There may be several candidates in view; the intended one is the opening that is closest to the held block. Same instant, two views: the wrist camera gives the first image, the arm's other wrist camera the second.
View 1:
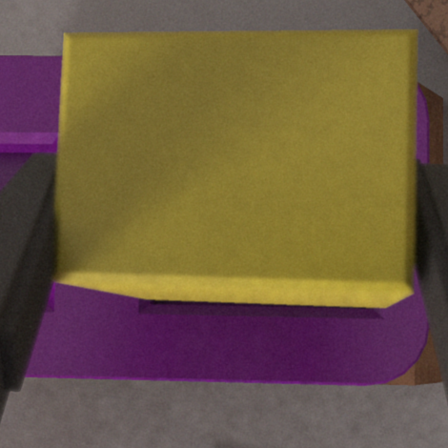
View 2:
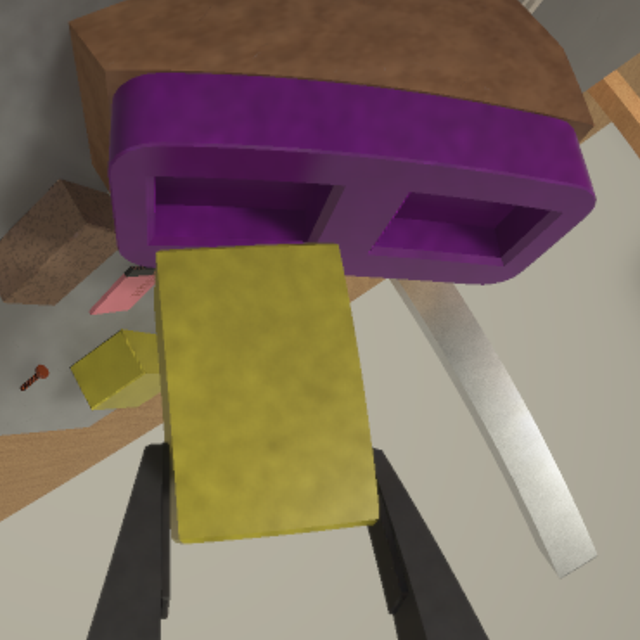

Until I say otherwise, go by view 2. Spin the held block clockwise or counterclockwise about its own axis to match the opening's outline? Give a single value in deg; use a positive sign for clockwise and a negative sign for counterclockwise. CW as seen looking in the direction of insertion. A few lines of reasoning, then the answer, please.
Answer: Across its leading end, its midline runs from (158, 275) to (316, 267)
Matched to the opening, that would run from (158, 276) to (317, 267)
So it's rolled about 1° clockwise
So: -1
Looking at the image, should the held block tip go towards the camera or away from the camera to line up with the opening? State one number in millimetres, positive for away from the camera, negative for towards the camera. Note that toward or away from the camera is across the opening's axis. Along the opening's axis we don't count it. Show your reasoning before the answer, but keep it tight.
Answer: Leading end at (239, 271), opening at (238, 216)
Gap along the axis ≈ 13.3 mm
Pushed straight in, it lands at (237, 215)
Its miss has a component of 1.1 px towards the camera
Scale that way ≈ 2.25 px/mm
Offset = 1.1 / 2.25 = 0.5 mm
So: 0.5
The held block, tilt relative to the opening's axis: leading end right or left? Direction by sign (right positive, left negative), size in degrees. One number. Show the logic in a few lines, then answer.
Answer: Leading end at (239, 271)
50 mm back along its center line: (266, 515)
If it were straight, that would be at (240, 516)
The difference has a component of 26.3 px right
At about 5.24 px/mm, that's 26.3 / 5.24 = 5.0 mm
Its tail end leans asin(5.0 / 50) = 6° that way, so its leading end points left
So: -6
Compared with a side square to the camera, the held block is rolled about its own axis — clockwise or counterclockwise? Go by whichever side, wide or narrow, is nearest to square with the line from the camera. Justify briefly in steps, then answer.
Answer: Across its leading end, its midline runs from (158, 275) to (316, 267)
Square to the camera, that would run from (159, 281) to (319, 261)
So it's rolled about 12° clockwise
So: Clockwise
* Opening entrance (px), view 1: (261, 224)
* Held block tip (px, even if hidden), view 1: (266, 218)
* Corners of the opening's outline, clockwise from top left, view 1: (152, 143), (374, 145), (374, 308), (148, 304)
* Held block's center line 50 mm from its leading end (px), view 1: (234, 162)
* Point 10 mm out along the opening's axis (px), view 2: (240, 257)
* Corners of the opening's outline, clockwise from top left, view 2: (153, 180), (335, 189), (307, 248), (154, 242)
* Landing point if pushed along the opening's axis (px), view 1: (263, 227)
